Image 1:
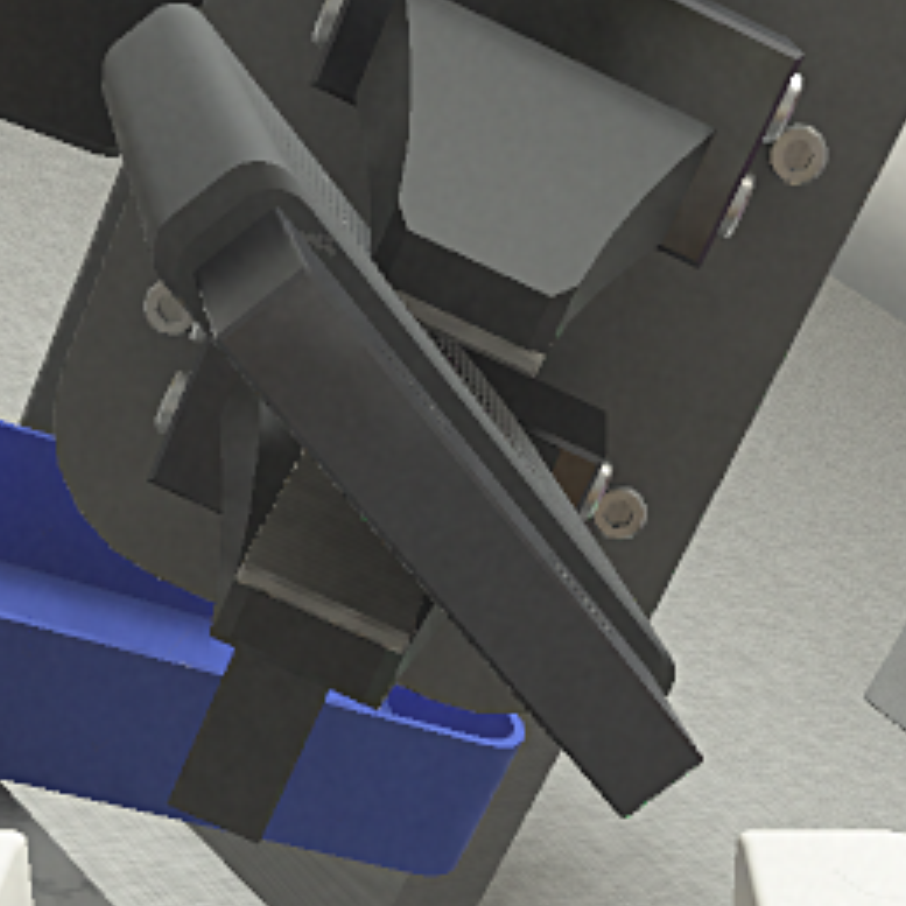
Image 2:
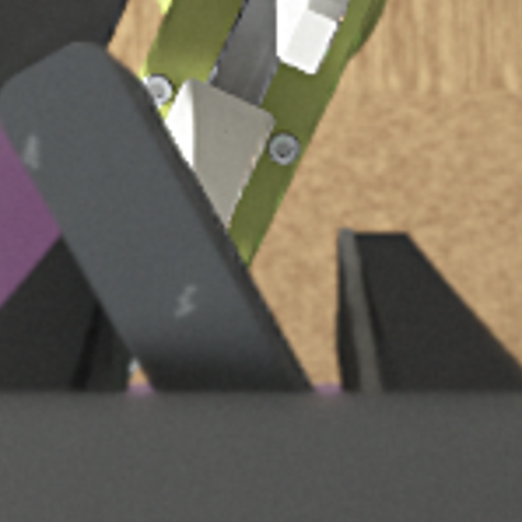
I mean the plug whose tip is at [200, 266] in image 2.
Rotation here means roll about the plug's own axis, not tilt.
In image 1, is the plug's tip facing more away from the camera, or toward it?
toward
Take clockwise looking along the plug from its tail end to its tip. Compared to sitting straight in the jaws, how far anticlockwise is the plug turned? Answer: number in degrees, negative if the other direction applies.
29
